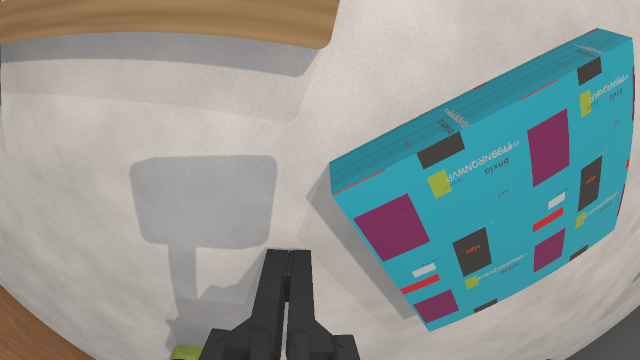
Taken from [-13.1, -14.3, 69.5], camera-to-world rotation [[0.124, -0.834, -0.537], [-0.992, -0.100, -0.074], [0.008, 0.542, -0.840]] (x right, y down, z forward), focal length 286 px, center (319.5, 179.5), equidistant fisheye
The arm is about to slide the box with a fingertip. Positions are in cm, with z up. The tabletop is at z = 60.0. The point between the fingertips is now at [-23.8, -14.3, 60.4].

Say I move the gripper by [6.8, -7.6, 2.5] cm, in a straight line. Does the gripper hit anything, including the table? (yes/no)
yes

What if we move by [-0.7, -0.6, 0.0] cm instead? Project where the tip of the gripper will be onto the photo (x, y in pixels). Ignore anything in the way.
[301, 275]

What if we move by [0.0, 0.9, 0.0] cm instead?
[270, 263]

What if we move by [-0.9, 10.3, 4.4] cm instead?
[78, 308]
